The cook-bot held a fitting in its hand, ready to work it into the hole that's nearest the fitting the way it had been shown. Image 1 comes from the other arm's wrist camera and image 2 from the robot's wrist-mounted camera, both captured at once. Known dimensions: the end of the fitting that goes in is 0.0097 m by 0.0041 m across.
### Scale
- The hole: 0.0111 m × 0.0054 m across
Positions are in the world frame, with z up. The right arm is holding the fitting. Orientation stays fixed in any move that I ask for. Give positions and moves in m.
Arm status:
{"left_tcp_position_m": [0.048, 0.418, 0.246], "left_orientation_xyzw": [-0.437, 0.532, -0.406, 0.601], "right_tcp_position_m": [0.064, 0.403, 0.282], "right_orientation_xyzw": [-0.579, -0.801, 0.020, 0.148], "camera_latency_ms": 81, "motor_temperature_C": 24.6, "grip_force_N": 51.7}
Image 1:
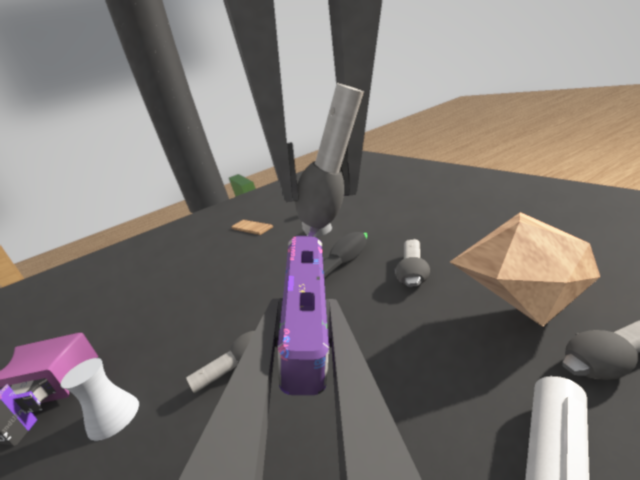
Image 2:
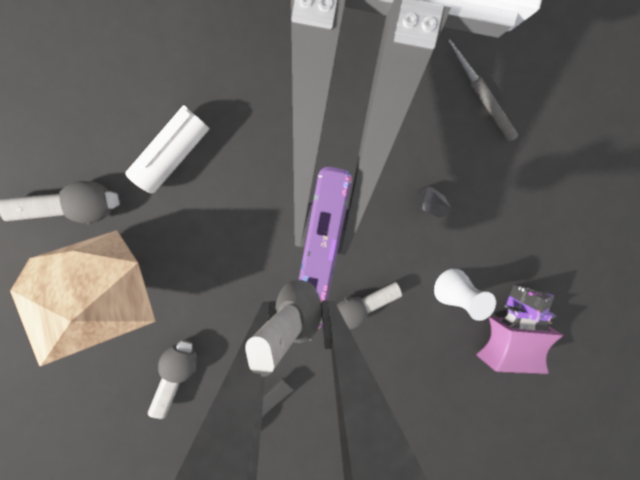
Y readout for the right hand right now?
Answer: 0.403

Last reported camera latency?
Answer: 81 ms

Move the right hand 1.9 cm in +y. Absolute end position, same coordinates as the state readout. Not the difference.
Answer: [0.064, 0.422, 0.282]
